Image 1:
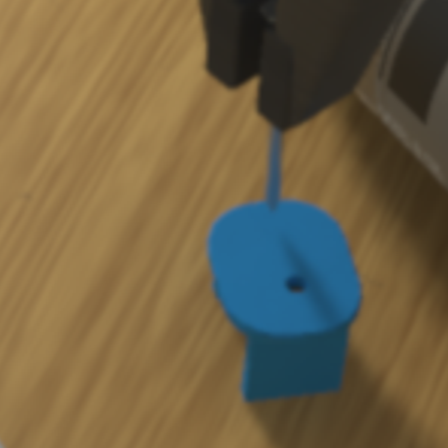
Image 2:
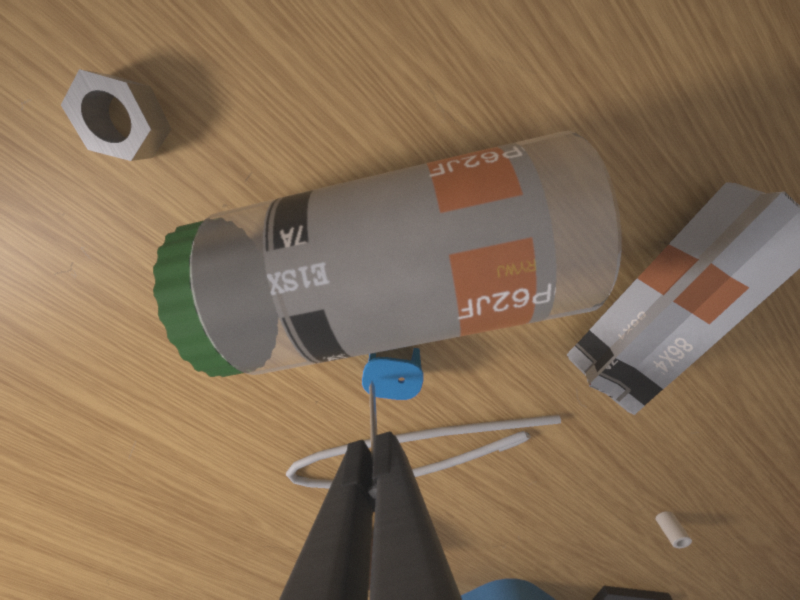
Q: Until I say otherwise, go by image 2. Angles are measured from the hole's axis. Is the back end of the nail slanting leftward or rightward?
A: It slants rightward.

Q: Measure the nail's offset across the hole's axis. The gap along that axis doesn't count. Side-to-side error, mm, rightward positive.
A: -14.0 mm

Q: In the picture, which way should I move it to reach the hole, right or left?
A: right

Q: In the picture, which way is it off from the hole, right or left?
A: left

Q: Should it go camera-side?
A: No.

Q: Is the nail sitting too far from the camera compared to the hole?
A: No

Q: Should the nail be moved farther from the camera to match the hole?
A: Yes

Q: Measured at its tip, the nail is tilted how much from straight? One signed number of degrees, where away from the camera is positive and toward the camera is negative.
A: -5°

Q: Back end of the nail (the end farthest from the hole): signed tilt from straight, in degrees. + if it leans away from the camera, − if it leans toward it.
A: 5°
